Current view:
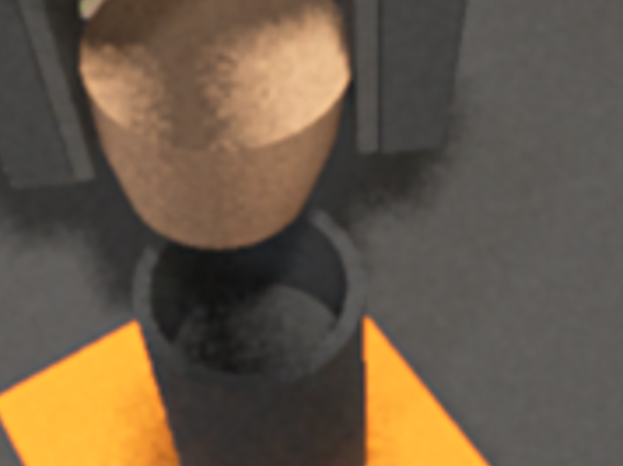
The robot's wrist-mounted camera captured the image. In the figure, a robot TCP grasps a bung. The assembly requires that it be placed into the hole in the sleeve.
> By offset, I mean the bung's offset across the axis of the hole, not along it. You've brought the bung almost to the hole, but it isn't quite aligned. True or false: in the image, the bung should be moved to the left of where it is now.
False

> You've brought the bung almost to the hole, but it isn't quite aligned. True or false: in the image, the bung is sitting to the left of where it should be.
True

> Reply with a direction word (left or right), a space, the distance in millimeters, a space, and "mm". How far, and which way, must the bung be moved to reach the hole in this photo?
right 1.4 mm

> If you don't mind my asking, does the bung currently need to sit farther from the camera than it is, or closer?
farther

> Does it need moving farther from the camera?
Yes.

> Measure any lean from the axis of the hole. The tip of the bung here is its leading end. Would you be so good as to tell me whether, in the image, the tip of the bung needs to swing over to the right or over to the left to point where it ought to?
It needs to swing 5° over to the right.

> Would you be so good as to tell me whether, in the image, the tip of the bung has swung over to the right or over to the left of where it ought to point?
It has swung 5° over to the left.
